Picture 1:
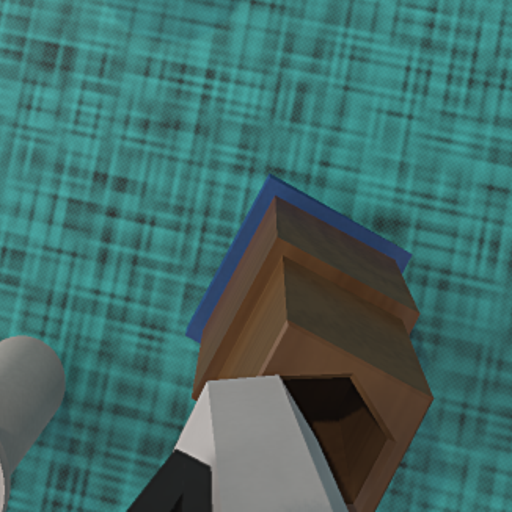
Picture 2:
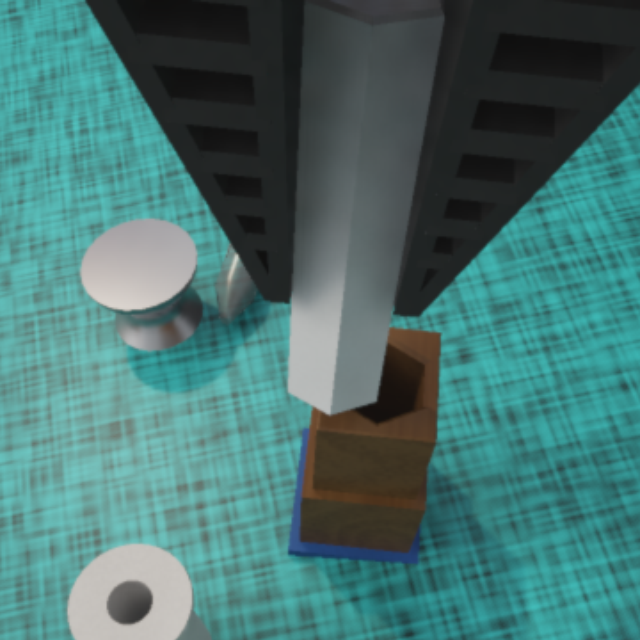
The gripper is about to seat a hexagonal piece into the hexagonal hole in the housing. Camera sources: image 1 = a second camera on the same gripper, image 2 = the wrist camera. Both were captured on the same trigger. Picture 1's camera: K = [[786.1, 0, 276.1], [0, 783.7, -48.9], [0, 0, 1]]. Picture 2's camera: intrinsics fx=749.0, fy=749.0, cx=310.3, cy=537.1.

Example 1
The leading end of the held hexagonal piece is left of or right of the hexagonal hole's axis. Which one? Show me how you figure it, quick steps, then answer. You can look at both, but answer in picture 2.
Tip at (333, 381), hexagonal hole at (381, 378)
Gap along the axis ≈ 1.8 mm
Pushed straight in, it lands at (333, 387)
Its miss has a component of 46.3 px left
Scale that way ≈ 5.8 px/mm
Offset = 46.3 / 5.8 = 8.0 mm
Answer: left
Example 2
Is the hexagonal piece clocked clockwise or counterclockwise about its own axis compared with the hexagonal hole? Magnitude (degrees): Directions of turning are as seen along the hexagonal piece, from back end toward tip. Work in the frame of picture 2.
0°
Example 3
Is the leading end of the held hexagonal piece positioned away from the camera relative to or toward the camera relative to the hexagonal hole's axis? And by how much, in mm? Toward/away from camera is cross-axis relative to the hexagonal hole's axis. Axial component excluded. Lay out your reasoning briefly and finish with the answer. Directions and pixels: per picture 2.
Picture 2: tip at (333, 381), hexagonal hole at (381, 378)
Picture 1: tip at (244, 444), hexagonal hole at (316, 445)
Let g be the gap along the axis, d the offset away from picture 2's camera, and s the offset to the right in picture 2
s ≈ -8.0 mm
In picture 2 it looks -1.9 mm out along the axis: 0.58 g + 0.81 d + 0.04 s = -1.9
In picture 1 it looks -1.0 mm out along the axis: 0.51 g - 0.69 d + 0.52 s = -1.0
Solving: g = 1.8 mm, d = -3.2 mm
Answer: toward, 3.2 mm
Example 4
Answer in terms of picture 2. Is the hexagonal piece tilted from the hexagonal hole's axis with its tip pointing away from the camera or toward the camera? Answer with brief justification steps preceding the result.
If it were straight, the hexagonal piece would be seen about 35° from end-on
It's seen about 47° from end-on
Its back end leans 47 - 35 = 12° away from the camera, so its tip points toward the camera
Answer: toward
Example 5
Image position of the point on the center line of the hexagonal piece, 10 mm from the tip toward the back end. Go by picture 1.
(252, 482)
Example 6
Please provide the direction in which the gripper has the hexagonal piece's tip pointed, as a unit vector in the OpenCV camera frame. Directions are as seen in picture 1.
[-0.12, 0.21, 0.97]
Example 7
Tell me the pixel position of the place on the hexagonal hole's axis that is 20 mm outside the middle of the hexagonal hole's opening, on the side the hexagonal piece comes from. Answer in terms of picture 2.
(396, 299)
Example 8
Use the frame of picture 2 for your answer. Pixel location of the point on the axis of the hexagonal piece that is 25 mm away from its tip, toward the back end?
(348, 251)
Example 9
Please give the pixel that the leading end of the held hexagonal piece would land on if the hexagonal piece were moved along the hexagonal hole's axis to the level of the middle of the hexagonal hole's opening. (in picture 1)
(245, 435)
